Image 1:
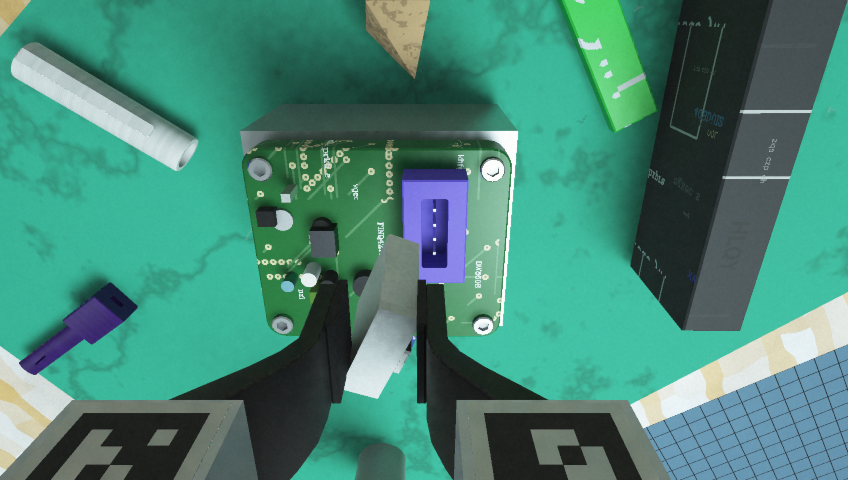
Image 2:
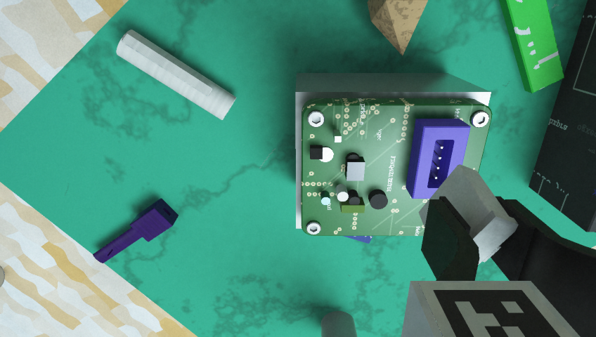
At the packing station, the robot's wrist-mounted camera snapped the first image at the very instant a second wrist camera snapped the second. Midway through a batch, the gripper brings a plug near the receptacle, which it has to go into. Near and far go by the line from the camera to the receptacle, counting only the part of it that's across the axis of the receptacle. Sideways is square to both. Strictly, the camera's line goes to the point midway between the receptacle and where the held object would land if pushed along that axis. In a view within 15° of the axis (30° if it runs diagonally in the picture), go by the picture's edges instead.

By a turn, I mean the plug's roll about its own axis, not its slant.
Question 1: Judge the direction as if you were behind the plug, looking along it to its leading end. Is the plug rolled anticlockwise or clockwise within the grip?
Clockwise
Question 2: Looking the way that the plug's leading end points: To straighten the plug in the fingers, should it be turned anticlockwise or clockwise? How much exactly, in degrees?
Anticlockwise, 22.3 degrees
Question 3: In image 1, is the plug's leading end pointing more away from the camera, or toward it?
Away
